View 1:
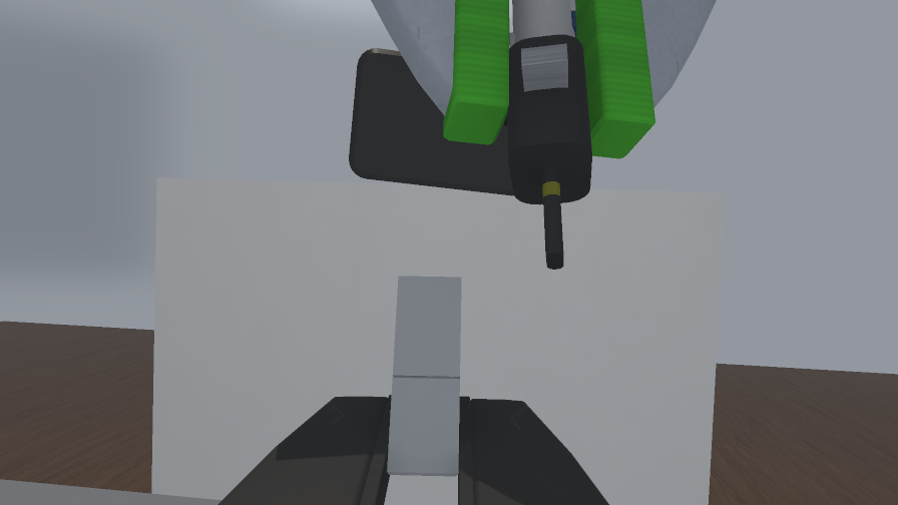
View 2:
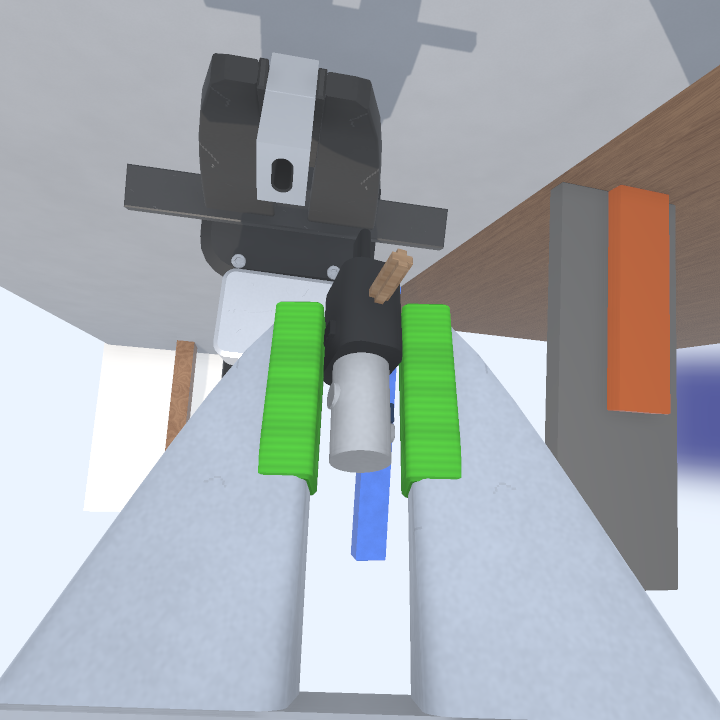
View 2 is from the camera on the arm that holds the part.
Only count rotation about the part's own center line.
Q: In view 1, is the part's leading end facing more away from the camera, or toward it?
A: Toward
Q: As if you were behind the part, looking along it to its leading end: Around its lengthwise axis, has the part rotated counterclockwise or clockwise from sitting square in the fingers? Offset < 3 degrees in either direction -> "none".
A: Clockwise
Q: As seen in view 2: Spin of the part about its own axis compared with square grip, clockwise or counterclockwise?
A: Clockwise
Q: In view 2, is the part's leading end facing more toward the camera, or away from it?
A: Away
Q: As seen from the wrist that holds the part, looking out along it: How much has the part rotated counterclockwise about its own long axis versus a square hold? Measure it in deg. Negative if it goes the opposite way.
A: -20
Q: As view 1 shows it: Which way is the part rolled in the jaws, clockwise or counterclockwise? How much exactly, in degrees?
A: Counterclockwise, 20 degrees
